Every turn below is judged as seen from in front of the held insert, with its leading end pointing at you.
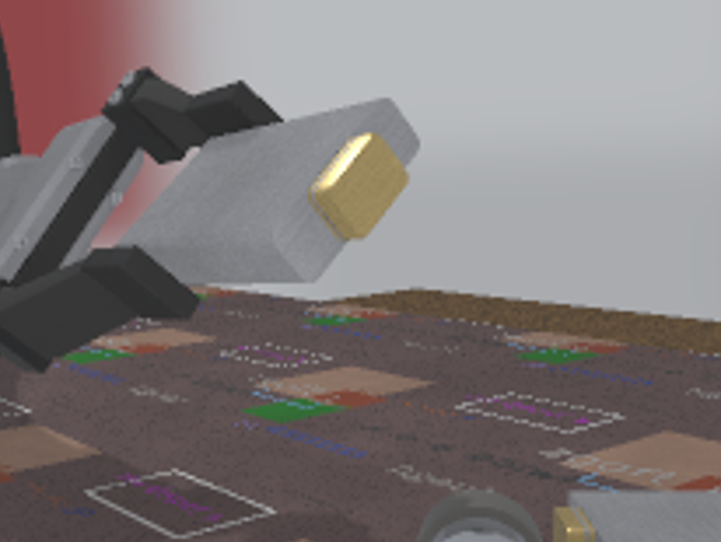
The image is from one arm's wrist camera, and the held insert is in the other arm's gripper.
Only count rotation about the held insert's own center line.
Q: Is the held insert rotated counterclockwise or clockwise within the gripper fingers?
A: clockwise
